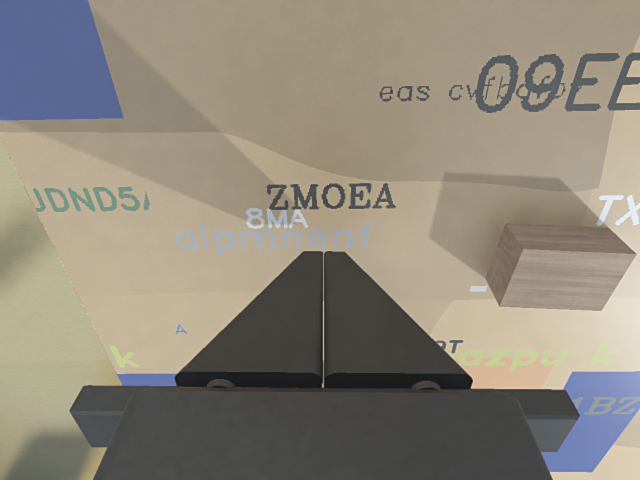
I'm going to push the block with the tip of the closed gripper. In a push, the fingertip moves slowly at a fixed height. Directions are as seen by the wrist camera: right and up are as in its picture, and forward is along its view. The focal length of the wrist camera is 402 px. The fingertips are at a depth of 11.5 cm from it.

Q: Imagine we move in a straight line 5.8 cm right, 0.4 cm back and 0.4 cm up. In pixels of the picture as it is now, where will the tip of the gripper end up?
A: (533, 246)

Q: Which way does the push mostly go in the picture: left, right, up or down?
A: right

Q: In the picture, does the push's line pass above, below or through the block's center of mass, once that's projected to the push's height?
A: Above it

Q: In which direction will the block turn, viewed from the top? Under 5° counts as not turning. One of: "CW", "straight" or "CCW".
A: CW

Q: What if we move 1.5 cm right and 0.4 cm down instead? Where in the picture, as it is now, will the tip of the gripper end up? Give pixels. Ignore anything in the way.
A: (375, 273)
